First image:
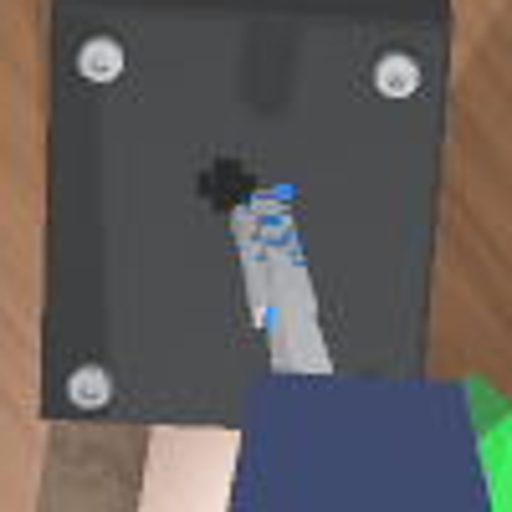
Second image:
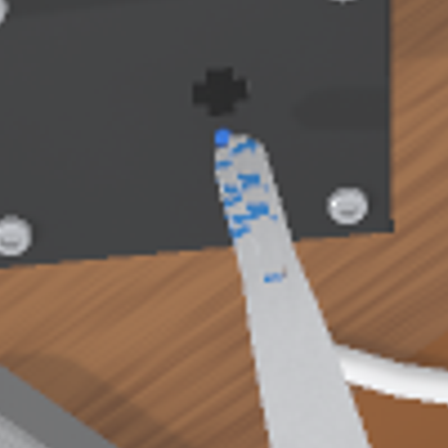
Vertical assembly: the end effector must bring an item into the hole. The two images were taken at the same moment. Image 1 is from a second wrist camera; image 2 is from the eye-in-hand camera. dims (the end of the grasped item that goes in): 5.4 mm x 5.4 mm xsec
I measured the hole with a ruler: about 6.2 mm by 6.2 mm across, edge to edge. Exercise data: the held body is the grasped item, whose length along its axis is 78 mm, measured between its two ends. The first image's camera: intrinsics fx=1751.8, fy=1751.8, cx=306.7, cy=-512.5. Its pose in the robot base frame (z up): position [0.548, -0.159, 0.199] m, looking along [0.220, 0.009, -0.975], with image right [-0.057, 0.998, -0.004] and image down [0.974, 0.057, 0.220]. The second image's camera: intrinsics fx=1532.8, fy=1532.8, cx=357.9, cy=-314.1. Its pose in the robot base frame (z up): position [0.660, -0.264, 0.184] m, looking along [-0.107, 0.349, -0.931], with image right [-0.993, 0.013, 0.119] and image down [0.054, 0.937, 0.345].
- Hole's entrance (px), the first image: [226, 186]
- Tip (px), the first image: [259, 211]
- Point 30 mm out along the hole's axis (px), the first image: [210, 395]
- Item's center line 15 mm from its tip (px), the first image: [279, 290]
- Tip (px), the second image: [237, 150]
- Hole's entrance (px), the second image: [220, 92]
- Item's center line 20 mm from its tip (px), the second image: [277, 296]
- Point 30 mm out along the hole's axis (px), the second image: [231, 280]
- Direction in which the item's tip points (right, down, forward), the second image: [-0.27, -0.47, 0.84]
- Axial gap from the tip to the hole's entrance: 6.0 mm
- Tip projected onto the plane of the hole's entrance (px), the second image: [234, 117]
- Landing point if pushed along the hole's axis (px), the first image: [260, 175]

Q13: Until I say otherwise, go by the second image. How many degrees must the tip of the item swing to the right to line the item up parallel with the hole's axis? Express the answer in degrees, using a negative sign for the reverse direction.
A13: 8

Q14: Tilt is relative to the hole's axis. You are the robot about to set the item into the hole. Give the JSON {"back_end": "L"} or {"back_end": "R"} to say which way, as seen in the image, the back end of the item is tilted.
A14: {"back_end": "R"}

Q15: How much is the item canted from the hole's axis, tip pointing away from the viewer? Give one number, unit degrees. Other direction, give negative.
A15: -9

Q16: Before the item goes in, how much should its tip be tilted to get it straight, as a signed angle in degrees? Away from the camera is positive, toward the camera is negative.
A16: +9°

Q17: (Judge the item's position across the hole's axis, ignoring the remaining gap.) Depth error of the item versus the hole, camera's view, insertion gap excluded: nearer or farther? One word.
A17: farther

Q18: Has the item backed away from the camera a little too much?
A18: Yes

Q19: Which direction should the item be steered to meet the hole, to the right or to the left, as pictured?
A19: It should be steered to the left.

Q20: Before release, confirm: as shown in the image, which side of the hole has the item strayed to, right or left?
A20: Right

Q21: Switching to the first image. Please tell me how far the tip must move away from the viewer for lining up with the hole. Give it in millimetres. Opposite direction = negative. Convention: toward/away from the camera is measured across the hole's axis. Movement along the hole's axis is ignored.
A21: 1.5

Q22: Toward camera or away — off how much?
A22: 1.5 mm toward the camera.
